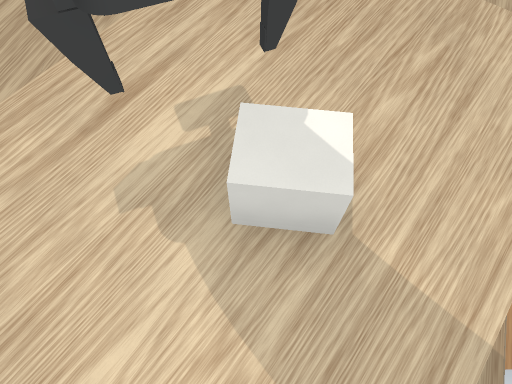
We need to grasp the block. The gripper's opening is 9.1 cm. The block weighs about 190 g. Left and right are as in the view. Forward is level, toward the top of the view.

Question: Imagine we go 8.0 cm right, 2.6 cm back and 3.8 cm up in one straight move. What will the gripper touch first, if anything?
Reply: Nothing
